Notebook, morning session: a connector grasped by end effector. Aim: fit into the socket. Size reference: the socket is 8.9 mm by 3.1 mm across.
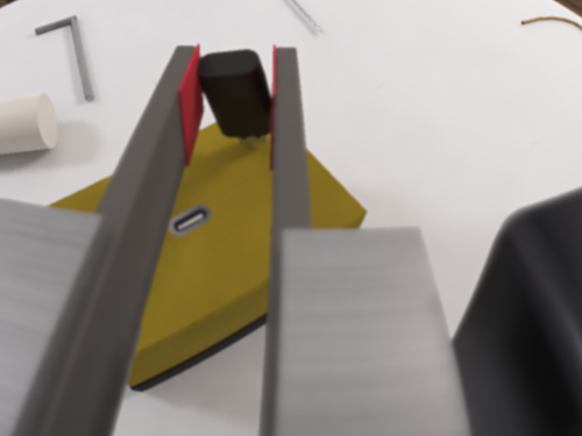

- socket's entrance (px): (190, 220)
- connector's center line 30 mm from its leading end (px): (227, 65)
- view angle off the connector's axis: 34 deg
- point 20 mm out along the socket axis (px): (176, 178)
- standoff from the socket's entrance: 2 mm
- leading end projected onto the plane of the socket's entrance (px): (253, 143)
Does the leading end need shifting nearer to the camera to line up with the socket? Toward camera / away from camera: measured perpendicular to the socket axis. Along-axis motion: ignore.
yes
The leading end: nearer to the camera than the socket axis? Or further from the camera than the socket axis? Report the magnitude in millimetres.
further, 20 mm
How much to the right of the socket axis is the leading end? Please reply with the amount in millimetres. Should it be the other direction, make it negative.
+19
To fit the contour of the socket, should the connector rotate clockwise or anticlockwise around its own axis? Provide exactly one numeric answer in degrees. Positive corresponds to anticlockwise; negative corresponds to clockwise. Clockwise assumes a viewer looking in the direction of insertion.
+37
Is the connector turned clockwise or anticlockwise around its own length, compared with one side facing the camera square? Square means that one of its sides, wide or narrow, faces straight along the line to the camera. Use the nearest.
clockwise
